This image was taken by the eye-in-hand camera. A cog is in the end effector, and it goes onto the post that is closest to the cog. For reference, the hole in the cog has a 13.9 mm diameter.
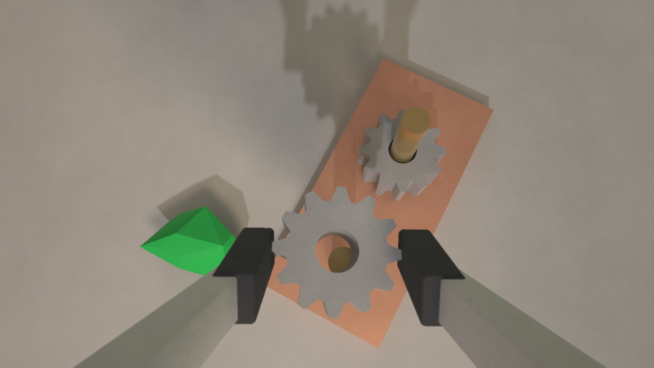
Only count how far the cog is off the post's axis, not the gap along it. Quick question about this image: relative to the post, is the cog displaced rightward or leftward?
It's displaced leftward.

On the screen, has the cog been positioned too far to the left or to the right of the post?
It has been positioned too far to the left.

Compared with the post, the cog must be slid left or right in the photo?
Right

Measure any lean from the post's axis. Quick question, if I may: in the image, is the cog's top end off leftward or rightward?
It is off 4.8° rightward.

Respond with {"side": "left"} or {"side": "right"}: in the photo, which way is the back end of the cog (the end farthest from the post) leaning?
{"side": "right"}

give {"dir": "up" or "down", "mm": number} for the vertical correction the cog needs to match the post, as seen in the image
{"dir": "down", "mm": 3}
